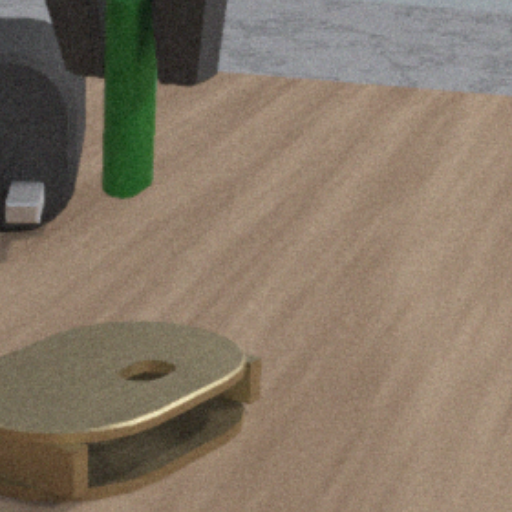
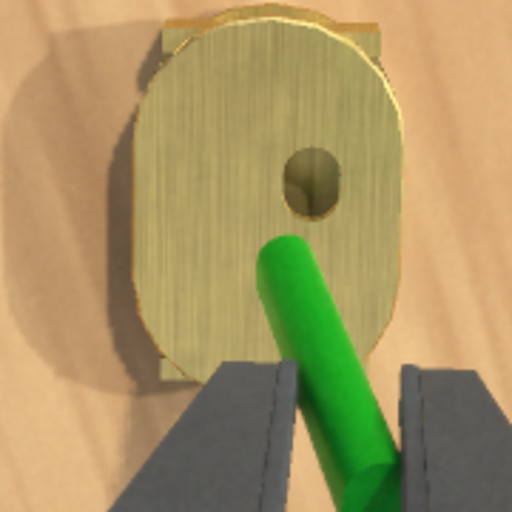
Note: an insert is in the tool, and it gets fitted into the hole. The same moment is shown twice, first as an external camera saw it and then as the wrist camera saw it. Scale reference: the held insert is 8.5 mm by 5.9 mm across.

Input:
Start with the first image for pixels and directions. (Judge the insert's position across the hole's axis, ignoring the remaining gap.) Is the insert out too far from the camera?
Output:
Yes
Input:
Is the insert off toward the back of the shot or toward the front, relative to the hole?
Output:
Toward the back
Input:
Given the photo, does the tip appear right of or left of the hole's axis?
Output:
Left
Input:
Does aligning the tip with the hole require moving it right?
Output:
Yes
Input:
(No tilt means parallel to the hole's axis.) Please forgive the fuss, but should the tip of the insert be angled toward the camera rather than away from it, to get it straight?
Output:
Yes
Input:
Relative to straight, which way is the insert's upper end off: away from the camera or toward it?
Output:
Its upper end is off toward the camera.
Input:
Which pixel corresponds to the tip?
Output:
[127, 183]
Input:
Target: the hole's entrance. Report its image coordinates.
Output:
[147, 370]
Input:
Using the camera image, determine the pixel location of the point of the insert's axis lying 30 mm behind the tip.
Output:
[133, 9]
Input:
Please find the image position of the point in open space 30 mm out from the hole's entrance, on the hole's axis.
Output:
[148, 180]
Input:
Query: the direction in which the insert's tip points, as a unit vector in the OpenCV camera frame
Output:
[-0.12, 0.81, 0.58]
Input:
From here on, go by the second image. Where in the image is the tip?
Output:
[283, 268]
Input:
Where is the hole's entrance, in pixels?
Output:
[311, 184]
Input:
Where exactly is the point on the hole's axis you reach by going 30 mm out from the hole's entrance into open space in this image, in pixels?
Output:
[317, 268]
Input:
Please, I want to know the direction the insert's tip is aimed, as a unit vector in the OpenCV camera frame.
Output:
[-0.28, -0.47, 0.84]
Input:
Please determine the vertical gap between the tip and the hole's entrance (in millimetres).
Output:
29.1 mm
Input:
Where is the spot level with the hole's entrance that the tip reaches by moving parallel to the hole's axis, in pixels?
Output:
[284, 187]
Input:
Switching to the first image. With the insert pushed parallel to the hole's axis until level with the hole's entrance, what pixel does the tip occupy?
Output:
[127, 366]
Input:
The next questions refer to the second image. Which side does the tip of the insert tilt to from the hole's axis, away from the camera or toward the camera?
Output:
Toward
